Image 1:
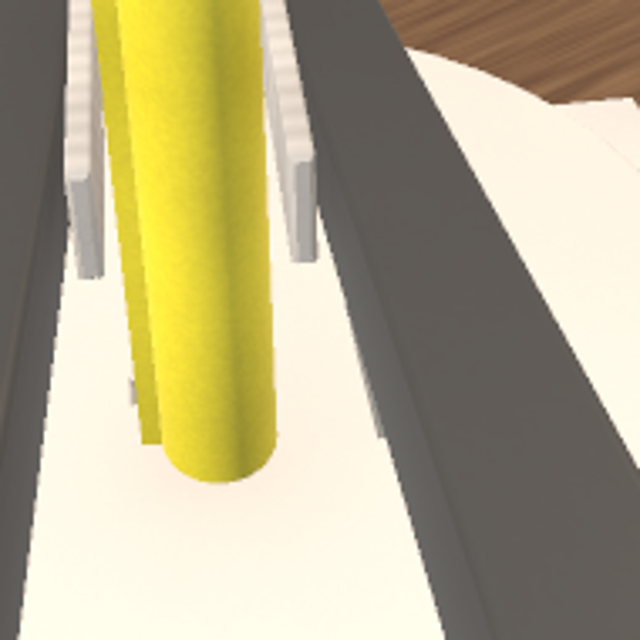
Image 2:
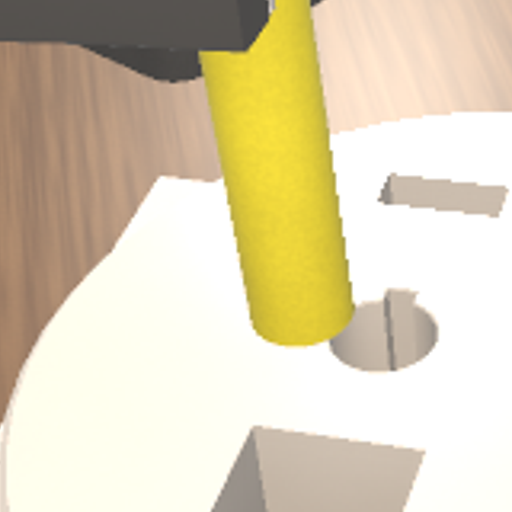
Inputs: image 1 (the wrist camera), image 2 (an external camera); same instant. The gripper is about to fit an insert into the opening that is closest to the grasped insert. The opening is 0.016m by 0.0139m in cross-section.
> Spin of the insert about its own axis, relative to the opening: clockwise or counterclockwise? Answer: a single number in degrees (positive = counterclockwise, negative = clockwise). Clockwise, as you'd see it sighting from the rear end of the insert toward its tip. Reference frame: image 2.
-9

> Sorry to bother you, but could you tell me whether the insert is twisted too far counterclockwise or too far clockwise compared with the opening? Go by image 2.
Clockwise

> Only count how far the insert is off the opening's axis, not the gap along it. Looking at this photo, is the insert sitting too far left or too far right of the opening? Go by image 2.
It's sitting too far left.

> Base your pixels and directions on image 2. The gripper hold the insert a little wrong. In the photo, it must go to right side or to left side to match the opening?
Right side

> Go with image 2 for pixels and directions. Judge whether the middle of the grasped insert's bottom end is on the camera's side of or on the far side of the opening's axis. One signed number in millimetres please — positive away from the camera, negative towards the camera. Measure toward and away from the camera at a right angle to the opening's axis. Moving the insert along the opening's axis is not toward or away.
3

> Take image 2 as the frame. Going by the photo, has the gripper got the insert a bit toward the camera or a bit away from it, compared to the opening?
A bit away from the camera, 3 mm.

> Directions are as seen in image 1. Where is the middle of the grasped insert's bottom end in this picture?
(219, 438)

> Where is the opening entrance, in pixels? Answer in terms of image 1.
(205, 383)

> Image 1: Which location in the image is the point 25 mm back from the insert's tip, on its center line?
(208, 283)

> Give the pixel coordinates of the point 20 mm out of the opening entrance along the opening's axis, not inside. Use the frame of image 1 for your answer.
(196, 261)

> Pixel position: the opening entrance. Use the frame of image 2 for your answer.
(383, 334)

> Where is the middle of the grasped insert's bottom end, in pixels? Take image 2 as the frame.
(303, 315)

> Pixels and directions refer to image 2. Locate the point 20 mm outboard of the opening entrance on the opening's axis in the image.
(371, 211)

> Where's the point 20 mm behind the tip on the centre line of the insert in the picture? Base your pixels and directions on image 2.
(282, 191)

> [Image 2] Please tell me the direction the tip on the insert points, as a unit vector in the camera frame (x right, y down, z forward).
[0.05, 0.79, 0.62]

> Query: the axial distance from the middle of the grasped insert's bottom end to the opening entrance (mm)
2

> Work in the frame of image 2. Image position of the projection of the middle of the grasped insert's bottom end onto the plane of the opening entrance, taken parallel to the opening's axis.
(304, 327)

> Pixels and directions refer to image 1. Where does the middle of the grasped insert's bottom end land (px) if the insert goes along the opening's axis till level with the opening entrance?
(220, 450)
